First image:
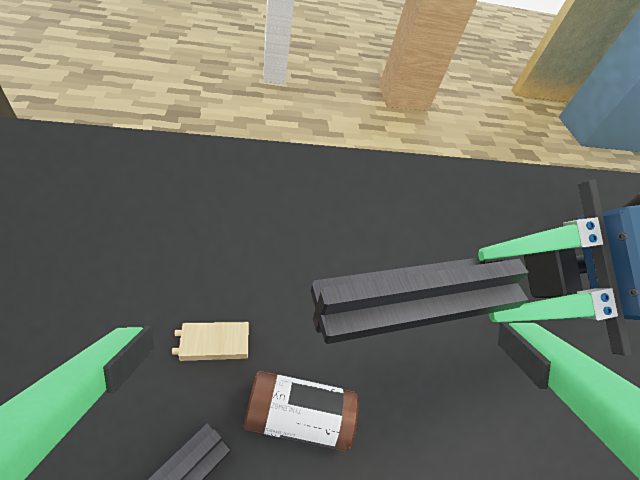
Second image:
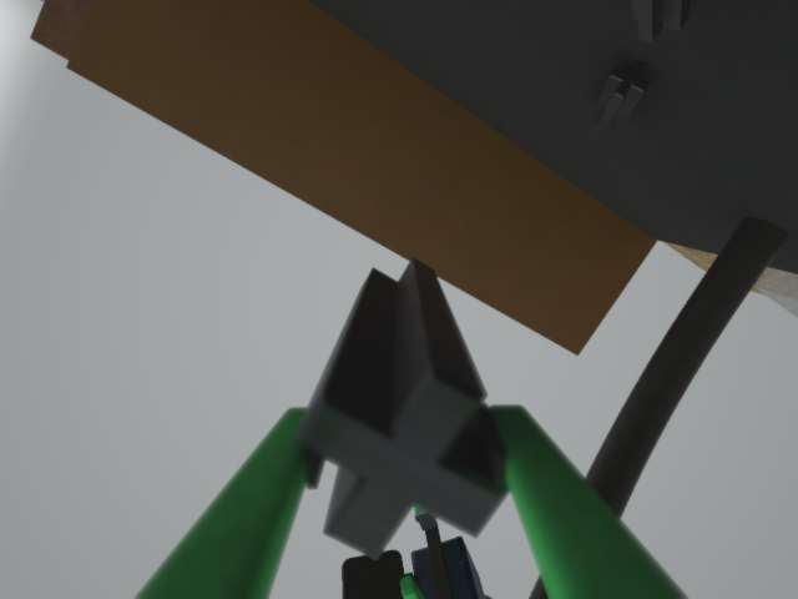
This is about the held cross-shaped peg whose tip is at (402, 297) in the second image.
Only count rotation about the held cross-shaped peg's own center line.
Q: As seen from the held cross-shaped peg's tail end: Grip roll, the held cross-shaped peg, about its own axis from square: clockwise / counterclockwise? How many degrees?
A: Clockwise, 31°

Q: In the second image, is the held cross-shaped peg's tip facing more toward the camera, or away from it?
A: Away

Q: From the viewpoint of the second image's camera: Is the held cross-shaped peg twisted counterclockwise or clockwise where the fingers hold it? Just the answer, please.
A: Clockwise
